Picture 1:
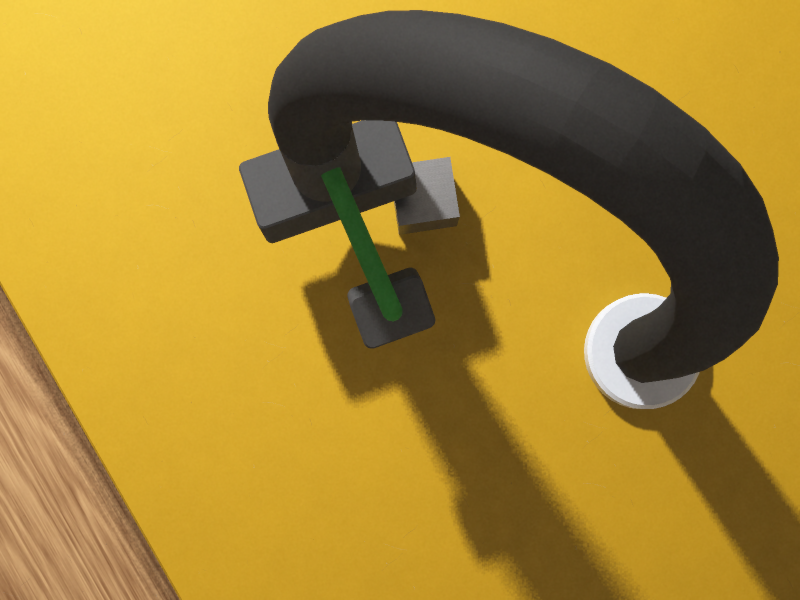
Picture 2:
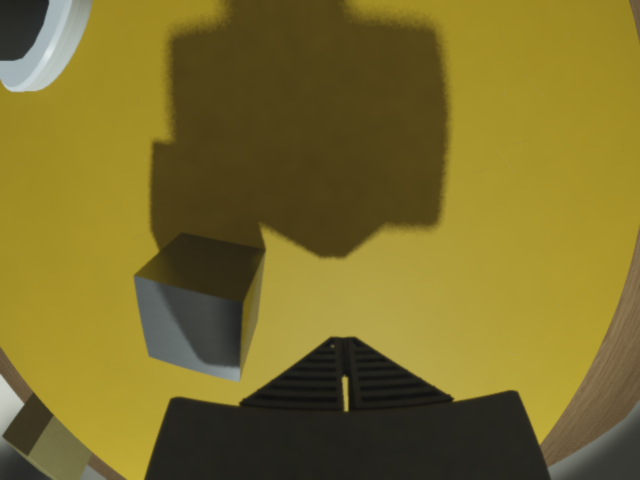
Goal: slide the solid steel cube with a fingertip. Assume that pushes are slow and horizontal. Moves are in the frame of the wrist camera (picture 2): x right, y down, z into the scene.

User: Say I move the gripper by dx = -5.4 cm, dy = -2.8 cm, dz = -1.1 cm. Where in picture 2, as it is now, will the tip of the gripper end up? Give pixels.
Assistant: (216, 281)

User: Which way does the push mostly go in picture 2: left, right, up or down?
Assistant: left

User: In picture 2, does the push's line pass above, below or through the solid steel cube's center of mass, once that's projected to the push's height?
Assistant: Above it

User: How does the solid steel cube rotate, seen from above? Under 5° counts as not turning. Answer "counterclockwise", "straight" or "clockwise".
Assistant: counterclockwise
